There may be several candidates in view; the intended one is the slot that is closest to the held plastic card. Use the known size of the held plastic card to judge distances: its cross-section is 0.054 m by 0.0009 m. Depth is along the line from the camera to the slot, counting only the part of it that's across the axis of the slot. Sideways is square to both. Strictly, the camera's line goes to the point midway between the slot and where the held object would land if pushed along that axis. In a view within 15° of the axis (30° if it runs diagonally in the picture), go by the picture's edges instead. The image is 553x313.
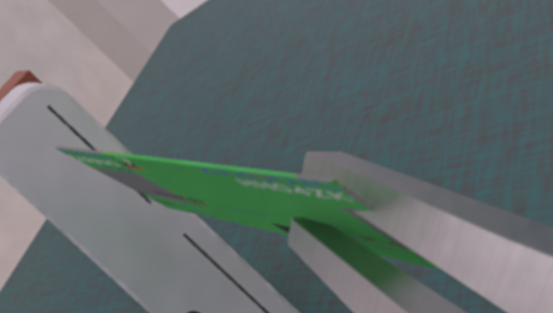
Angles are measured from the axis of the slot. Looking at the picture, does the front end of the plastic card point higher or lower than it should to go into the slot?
lower
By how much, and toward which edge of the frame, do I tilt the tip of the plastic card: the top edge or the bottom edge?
13° toward the top edge
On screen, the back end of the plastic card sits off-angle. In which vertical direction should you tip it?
Down
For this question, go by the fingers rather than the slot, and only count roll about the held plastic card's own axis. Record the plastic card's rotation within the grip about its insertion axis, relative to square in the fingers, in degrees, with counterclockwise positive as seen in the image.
-31°
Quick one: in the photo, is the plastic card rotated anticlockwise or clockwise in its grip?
It's rotated clockwise in its grip.
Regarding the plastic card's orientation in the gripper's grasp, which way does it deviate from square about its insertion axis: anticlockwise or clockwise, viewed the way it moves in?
Clockwise
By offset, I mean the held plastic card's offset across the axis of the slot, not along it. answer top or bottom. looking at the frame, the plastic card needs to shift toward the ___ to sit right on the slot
top
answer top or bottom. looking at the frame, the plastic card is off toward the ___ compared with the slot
bottom
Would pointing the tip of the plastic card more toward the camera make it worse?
Yes
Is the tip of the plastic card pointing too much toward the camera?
Yes
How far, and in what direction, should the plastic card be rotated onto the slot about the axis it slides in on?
17 degrees clockwise
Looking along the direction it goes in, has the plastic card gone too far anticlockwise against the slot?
Yes
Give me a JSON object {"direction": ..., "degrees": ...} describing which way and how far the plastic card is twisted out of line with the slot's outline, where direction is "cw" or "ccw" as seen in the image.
{"direction": "ccw", "degrees": 17}
